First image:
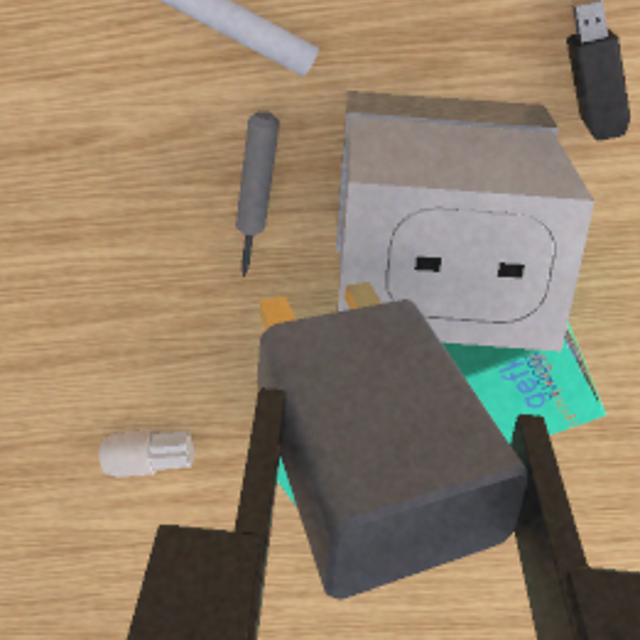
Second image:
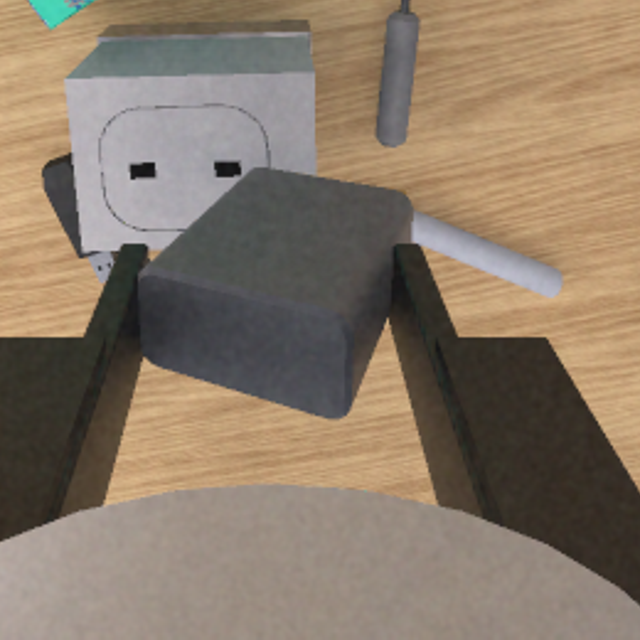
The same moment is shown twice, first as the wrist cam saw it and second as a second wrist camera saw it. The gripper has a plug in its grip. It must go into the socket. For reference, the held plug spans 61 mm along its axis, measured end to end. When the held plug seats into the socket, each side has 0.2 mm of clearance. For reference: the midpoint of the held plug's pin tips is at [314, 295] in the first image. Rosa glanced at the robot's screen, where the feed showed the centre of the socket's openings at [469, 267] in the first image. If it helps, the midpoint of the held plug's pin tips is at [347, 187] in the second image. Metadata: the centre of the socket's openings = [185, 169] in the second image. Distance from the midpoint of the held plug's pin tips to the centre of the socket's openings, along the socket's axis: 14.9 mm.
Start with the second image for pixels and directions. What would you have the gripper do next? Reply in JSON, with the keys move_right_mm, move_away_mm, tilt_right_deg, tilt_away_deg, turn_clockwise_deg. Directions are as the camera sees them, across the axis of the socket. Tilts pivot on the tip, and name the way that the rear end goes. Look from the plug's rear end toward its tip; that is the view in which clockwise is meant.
{"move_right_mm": -40.1, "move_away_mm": 3.1, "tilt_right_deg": 23, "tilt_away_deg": 0, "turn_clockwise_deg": -2}
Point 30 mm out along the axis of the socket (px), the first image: [489, 351]
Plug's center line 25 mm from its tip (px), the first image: [352, 372]
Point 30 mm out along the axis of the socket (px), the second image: [168, 227]
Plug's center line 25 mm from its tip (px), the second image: [312, 236]
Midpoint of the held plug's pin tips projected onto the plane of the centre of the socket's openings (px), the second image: [340, 162]
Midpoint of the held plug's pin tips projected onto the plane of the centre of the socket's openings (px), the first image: [318, 258]
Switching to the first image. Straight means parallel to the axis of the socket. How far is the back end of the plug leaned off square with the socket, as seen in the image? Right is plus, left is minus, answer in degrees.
22.1°
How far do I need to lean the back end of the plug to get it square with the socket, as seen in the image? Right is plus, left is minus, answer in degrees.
-22.1°
